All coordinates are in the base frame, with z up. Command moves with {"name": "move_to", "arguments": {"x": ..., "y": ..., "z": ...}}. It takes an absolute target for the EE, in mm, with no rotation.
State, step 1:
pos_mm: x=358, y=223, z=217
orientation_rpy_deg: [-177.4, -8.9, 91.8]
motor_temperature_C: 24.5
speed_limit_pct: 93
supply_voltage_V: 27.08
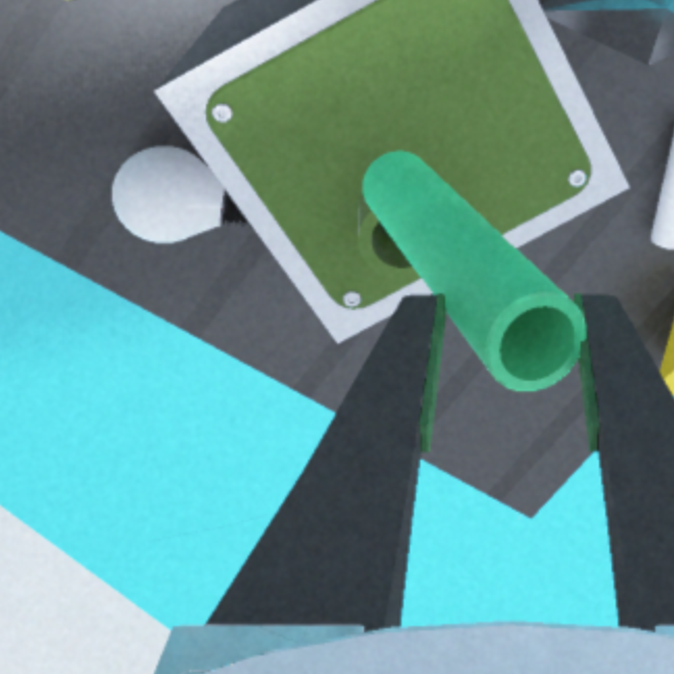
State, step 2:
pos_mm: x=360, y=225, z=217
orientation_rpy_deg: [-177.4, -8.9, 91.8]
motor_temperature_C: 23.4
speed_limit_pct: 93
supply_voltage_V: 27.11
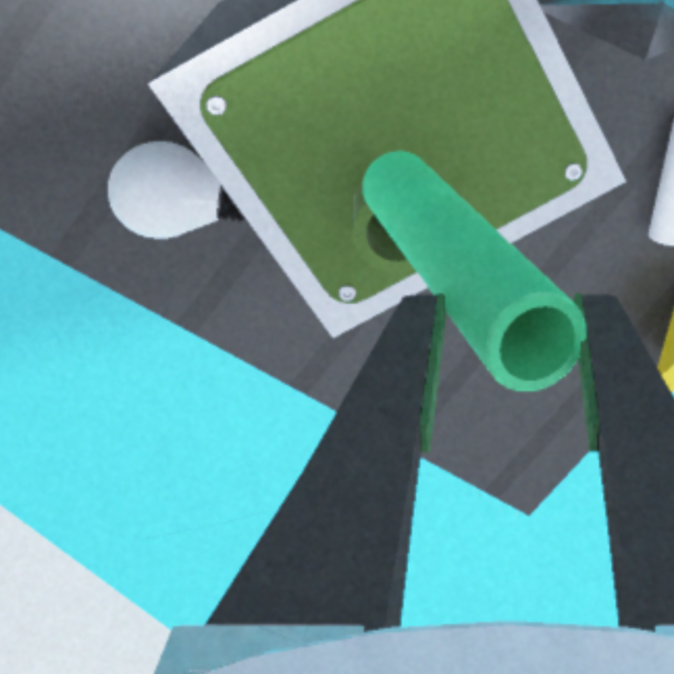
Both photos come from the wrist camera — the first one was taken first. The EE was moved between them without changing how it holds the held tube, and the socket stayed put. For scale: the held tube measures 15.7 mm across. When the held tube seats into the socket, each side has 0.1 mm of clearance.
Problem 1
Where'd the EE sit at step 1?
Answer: x=358, y=223, z=217

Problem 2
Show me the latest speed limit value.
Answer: 93%

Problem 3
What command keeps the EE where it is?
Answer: {"name": "move_to", "arguments": {"x": 360, "y": 225, "z": 217}}
